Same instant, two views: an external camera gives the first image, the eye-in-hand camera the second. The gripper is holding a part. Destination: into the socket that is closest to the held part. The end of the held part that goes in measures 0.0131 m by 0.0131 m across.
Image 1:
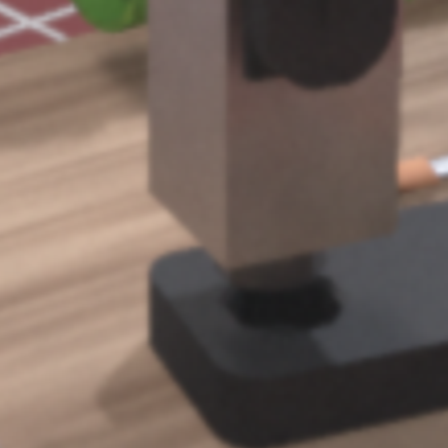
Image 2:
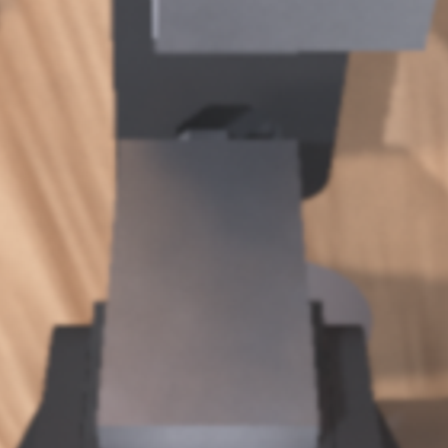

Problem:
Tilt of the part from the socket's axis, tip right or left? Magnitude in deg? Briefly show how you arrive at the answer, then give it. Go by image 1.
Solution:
Tip at (269, 268)
20 mm back along its center line: (271, 120)
If it were straight, that would be at (275, 124)
The difference has a component of 3.7 px left
At about 8.19 px/mm, that's 3.7 / 8.19 = 0.5 mm
Its rear end leans asin(0.5 / 20) = 1° that way, so its tip points right
Final answer: right, 1°
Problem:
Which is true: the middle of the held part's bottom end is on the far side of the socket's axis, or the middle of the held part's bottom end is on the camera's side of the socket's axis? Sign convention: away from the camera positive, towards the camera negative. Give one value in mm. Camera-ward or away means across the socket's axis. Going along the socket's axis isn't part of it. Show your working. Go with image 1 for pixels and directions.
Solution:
Image 1: tip at (269, 268), socket at (284, 300)
Image 2: tip at (208, 160), socket at (228, 142)
Let g be the gap along the axis, d the offset away from image 1's camera, and s the offset to the right in image 1
s ≈ -2.0 mm
In image 1 it looks 3.9 mm out along the axis: 0.87 g + 0.5 d = 3.9
In image 2 it looks -3.2 mm across the axis (right is positive): -0.86 d + 0.51 s = -3.2
Solving: g = 3.0 mm, d = 2.5 mm
Final answer: 2.5
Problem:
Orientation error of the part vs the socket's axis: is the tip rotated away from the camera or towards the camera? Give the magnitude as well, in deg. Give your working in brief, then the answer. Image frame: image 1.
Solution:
Tip at (269, 268)
20 mm back along its center line: (271, 120)
If it were straight, that would be at (275, 124)
The difference has a component of 3.6 px away from the camera
At about 3.62 px/mm, that's 3.6 / 3.62 = 1.0 mm
Its rear end leans asin(1.0 / 20) = 3° that way, so its tip points towards the camera
Final answer: towards, 3°
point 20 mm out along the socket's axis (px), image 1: (290, 156)
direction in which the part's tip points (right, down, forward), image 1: [-0.04, 0.95, 0.30]
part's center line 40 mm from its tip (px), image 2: (208, 386)
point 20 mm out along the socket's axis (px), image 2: (238, 243)
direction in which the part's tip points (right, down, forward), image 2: [0.00, -0.72, 0.69]
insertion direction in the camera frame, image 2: [-0.06, -0.72, 0.69]
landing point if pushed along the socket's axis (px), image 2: (206, 146)
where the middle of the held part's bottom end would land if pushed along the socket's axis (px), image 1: (269, 289)
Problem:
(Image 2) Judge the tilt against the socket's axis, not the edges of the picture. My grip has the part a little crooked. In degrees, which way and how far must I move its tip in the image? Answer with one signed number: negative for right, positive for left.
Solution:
3°
